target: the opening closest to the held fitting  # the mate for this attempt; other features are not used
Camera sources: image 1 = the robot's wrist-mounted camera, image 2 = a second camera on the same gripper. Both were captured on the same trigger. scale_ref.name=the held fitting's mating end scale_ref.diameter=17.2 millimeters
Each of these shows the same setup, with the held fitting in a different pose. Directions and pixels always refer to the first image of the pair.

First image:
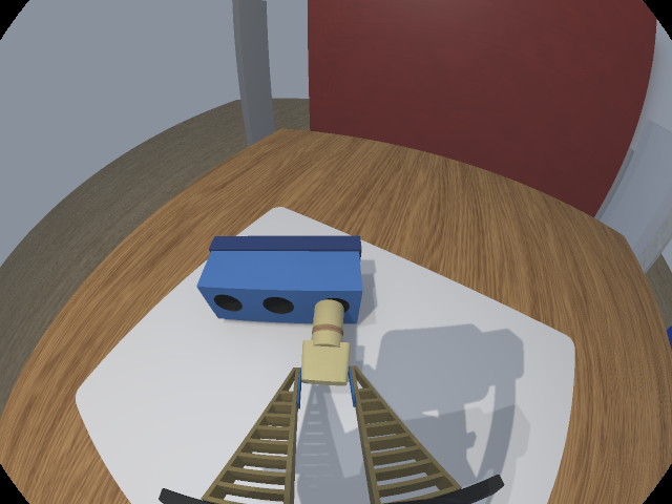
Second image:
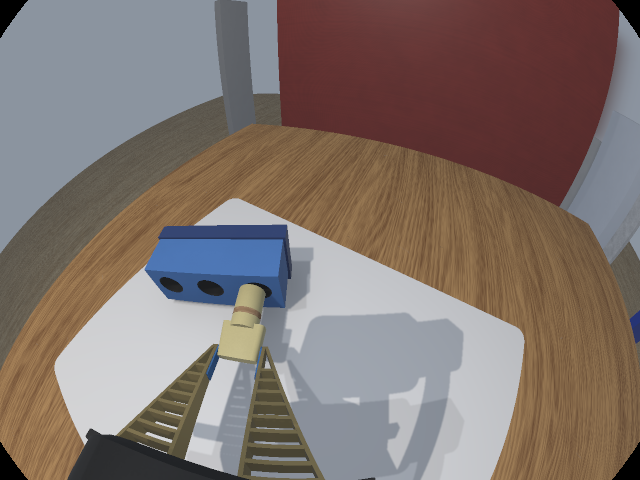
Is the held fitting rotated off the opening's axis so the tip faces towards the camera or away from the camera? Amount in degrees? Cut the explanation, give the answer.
0°

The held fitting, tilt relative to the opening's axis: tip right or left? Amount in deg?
3° right
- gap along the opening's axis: 1 mm

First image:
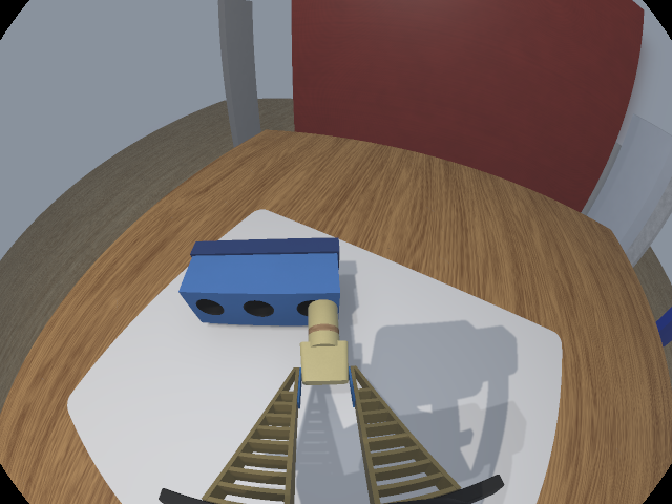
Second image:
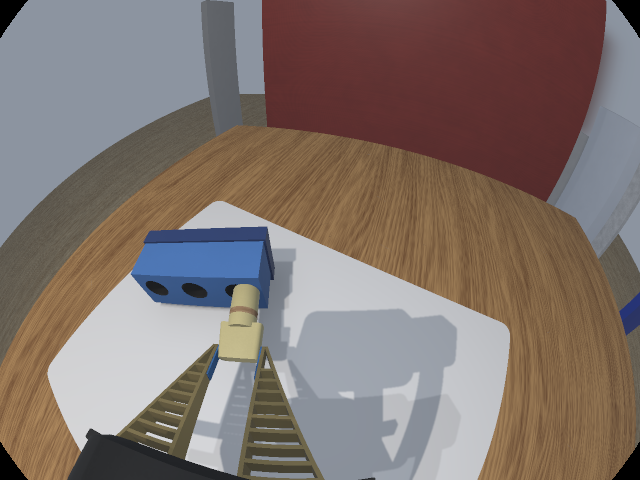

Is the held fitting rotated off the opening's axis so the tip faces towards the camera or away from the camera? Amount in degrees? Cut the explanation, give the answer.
0°

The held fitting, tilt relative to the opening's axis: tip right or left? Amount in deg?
0°
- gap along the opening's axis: 1 mm

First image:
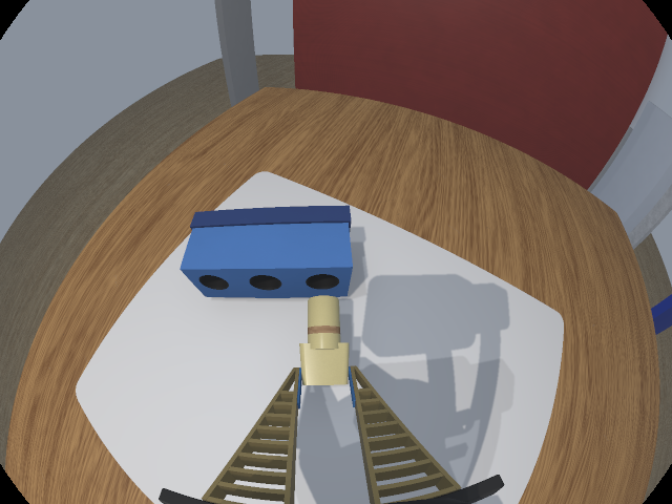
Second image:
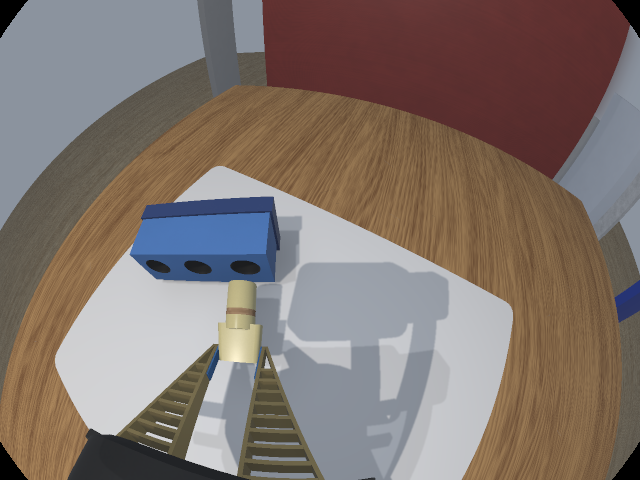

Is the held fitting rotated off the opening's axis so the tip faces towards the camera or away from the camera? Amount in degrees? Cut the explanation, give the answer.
8° towards

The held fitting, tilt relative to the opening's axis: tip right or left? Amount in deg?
1° right
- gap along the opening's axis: 12 mm

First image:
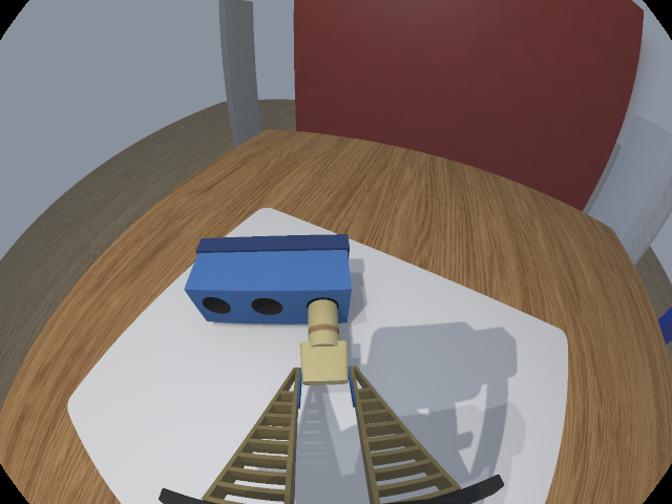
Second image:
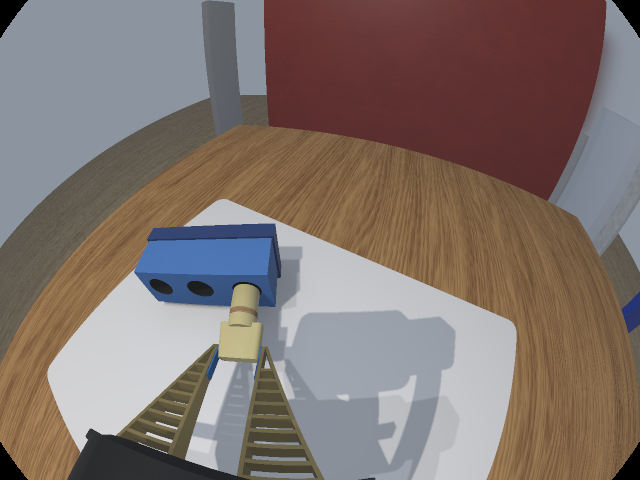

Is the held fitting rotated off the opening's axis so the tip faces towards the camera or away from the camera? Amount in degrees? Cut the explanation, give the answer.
0°

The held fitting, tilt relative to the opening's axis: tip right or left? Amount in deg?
0°
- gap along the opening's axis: 1 mm

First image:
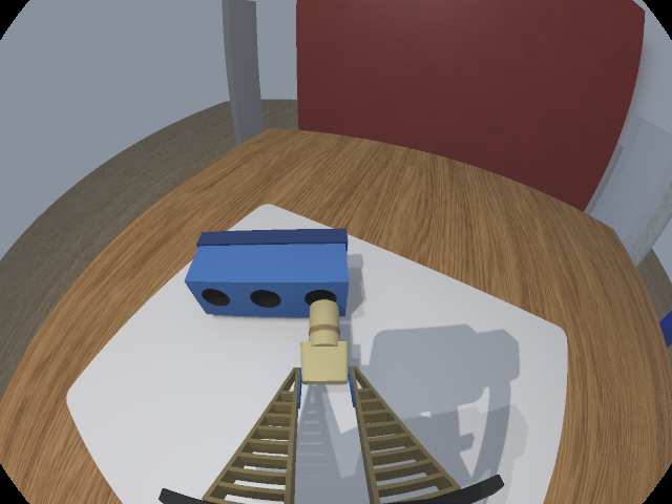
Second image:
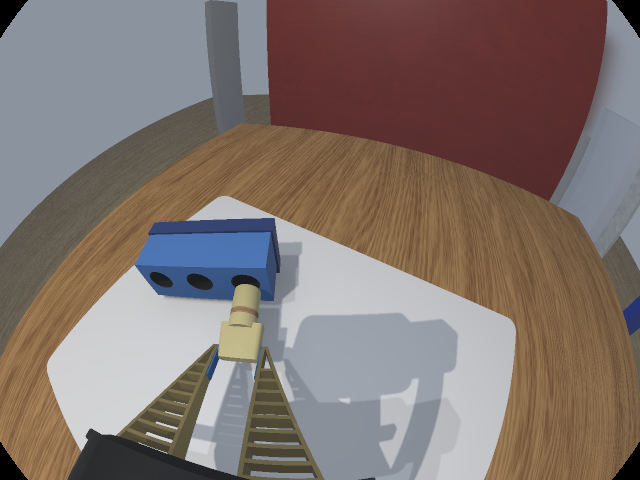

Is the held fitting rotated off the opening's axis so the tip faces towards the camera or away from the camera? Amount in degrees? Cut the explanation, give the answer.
0°

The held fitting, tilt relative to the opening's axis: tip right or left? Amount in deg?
1° right
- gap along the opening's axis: 5 mm
